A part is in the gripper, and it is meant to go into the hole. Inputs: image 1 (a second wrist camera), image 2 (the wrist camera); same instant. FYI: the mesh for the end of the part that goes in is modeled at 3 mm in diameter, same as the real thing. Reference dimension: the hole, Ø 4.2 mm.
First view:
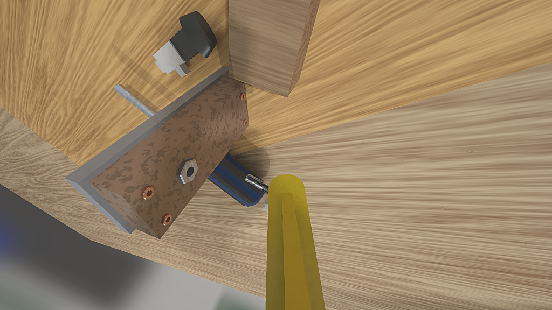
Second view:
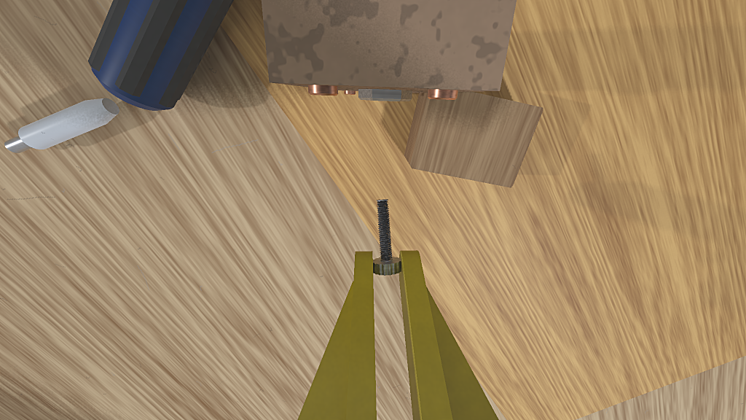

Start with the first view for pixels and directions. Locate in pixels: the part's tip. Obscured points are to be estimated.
[248, 177]
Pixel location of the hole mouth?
[190, 171]
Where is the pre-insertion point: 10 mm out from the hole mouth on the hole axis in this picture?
[213, 179]
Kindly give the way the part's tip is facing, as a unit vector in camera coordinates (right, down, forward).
[-0.79, -0.36, 0.50]
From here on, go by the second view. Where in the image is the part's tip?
[382, 199]
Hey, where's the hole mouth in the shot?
[384, 100]
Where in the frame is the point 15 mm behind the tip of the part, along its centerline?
[386, 261]
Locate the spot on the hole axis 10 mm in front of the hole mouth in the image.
[382, 152]
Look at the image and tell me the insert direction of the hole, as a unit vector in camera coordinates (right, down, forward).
[0.03, -0.93, -0.37]
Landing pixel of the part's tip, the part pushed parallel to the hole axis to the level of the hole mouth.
[387, 100]
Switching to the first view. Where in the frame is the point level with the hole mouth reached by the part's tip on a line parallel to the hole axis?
[197, 161]
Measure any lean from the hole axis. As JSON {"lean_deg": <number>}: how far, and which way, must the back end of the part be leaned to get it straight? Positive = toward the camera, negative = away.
{"lean_deg": -15}
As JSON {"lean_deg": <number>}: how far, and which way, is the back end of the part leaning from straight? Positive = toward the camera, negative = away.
{"lean_deg": 15}
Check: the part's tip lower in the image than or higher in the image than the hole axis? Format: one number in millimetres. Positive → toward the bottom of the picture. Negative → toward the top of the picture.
-4.4
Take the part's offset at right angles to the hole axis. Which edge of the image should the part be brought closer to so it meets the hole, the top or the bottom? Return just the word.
bottom
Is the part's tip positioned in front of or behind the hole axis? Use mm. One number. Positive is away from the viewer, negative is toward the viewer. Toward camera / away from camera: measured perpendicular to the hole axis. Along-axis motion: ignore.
+2.0
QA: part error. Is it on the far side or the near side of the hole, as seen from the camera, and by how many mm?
Far side, 2.0 mm
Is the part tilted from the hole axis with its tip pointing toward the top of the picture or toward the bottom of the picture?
up
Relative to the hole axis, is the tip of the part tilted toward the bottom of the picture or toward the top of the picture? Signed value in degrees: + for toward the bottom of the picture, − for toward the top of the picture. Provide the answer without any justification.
-11
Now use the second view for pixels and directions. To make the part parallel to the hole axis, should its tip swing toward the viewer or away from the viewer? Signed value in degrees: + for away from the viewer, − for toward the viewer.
-17
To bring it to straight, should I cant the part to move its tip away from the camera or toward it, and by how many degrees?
Tip toward the camera, 17°
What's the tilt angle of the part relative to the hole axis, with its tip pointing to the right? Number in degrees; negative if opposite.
-7
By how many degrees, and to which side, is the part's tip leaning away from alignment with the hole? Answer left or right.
7 degrees, left
